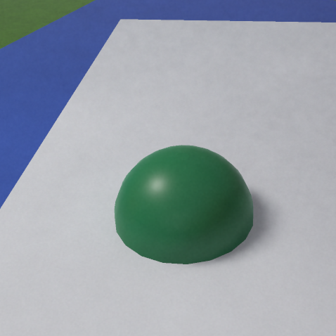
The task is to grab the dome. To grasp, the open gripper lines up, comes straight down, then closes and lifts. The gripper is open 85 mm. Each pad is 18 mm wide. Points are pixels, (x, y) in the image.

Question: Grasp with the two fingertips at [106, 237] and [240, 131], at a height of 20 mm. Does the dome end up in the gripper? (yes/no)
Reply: no
